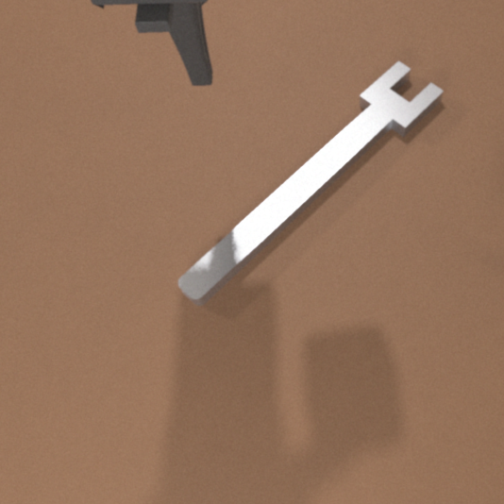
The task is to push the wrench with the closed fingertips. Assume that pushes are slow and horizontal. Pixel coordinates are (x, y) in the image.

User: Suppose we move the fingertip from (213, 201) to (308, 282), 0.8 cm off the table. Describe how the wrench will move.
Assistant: It slides, and turns counterclockwise by about 30° (seen from above).
